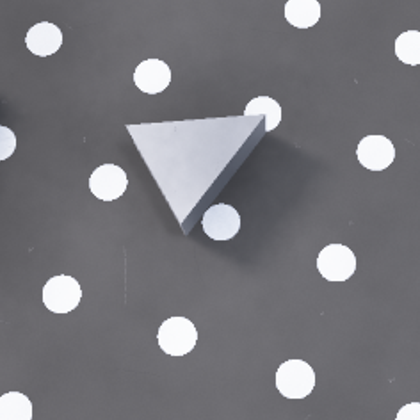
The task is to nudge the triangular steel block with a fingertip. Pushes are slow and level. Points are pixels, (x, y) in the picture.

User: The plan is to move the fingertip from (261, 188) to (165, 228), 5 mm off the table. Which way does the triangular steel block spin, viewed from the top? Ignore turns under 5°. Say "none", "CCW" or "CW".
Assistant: CW
